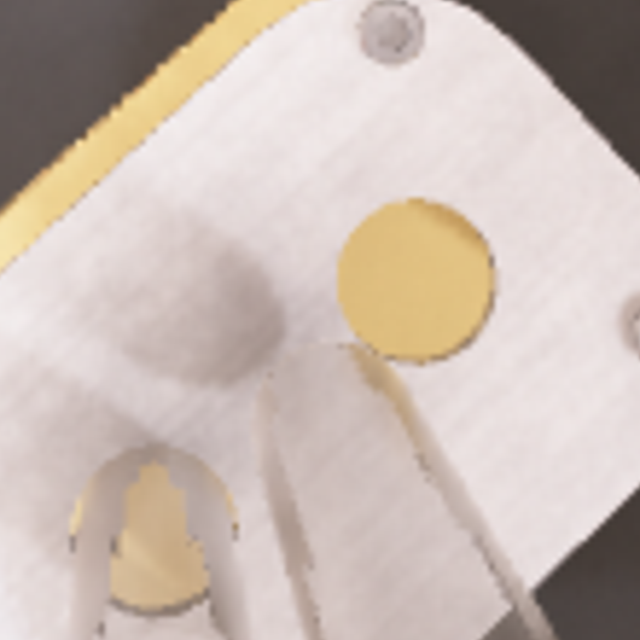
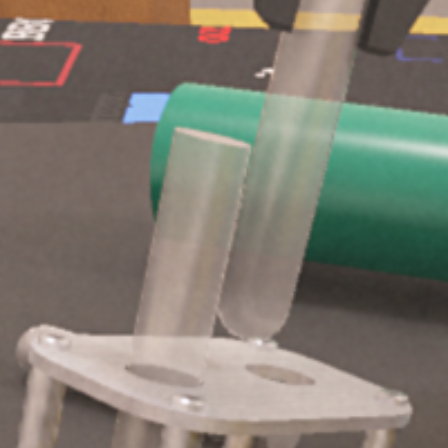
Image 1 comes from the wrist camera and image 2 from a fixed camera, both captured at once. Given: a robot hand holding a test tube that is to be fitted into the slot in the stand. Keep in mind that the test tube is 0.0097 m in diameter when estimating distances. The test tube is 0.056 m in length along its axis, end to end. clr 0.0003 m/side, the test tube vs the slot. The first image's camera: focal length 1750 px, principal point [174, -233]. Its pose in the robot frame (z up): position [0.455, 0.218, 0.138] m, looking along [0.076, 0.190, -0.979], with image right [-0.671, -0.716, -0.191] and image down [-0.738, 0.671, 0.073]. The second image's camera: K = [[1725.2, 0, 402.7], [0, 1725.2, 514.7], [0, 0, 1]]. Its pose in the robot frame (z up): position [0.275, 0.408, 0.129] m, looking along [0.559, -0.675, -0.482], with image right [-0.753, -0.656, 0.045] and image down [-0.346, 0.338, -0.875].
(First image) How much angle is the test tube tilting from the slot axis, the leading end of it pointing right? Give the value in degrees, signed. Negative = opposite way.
-1

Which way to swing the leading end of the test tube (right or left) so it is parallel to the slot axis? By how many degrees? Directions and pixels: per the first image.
1° right

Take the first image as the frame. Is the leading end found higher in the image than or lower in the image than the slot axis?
Lower

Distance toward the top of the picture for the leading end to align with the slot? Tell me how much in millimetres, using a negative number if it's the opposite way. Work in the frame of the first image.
6.2

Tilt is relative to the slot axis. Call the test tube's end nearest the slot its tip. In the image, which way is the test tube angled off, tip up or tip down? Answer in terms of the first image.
Tip up

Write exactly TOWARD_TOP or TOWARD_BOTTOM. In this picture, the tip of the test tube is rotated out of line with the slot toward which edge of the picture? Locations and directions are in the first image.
TOWARD_TOP
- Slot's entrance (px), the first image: [416, 281]
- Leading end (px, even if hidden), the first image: [324, 403]
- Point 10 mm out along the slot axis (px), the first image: [445, 310]
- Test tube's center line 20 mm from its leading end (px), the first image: [379, 534]
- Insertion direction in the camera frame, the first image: [-0.03, 0.13, 0.99]
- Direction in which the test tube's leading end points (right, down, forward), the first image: [-0.05, 0.04, 1.00]
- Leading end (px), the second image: [244, 337]
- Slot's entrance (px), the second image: [280, 374]
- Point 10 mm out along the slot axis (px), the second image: [295, 305]
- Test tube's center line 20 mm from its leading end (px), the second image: [280, 194]
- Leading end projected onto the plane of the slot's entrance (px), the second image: [236, 375]
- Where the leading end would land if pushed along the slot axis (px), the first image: [314, 383]
